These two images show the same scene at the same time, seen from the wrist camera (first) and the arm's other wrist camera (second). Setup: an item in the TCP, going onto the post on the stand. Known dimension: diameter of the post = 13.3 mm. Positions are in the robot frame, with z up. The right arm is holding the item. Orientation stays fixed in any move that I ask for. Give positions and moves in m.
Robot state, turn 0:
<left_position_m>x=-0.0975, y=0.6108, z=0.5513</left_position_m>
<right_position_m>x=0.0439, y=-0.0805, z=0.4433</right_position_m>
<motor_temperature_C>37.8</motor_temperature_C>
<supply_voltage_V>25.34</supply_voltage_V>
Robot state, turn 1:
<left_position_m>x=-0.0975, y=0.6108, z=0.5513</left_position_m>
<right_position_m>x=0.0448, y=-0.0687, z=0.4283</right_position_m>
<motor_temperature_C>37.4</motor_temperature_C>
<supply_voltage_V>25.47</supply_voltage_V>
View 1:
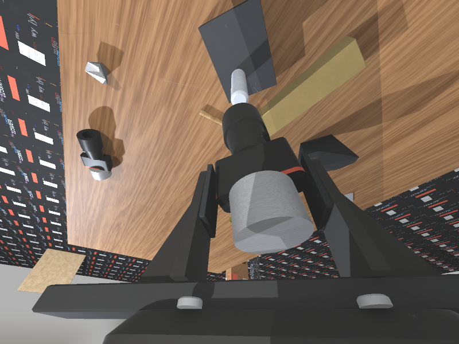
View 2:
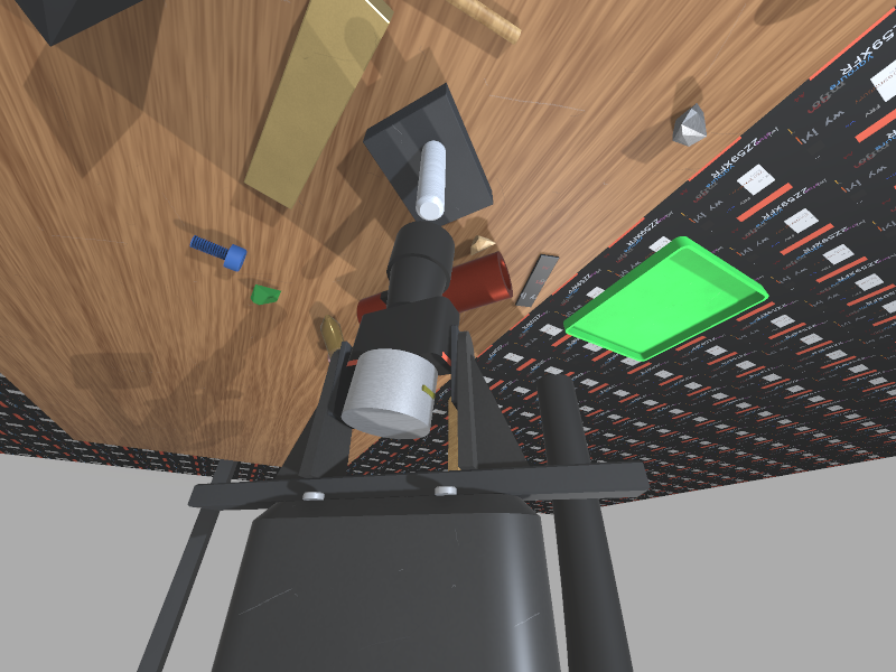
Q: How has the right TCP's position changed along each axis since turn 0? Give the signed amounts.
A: x=0.0009, y=0.0118, z=-0.0150
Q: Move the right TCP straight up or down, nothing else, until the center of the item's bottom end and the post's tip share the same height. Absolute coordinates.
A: x=0.0448, y=-0.0687, z=0.4017
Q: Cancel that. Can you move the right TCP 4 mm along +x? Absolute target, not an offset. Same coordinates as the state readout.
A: x=0.0488, y=-0.0687, z=0.4283
